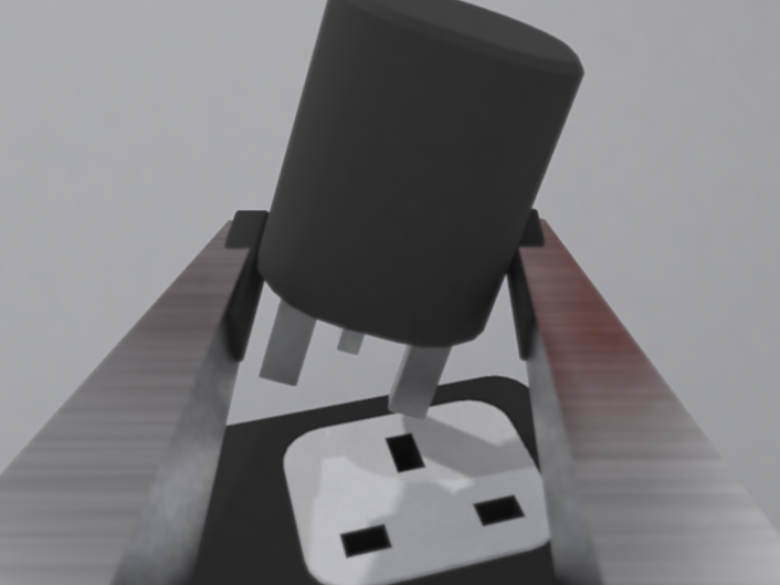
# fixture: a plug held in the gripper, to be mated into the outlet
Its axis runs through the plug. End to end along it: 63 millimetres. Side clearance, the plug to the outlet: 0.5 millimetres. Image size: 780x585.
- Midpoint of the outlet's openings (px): (416, 482)
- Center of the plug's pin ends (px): (345, 364)
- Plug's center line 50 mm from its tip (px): (433, 98)
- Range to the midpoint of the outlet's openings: 15.6 cm
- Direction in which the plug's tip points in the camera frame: [-0.30, 0.88, 0.36]
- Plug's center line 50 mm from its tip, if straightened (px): (330, 95)
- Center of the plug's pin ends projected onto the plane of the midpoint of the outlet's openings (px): (348, 416)
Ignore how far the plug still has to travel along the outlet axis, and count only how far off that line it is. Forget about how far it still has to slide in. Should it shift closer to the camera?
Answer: Yes
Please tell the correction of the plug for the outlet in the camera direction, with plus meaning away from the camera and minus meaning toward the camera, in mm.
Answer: -17.3 mm
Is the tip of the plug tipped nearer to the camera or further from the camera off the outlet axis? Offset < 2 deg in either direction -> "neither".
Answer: Nearer
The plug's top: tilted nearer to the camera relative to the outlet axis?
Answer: No
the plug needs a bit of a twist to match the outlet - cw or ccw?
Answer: ccw
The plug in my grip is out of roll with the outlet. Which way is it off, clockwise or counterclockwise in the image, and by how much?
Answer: Clockwise, by 16°.
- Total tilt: 19 deg
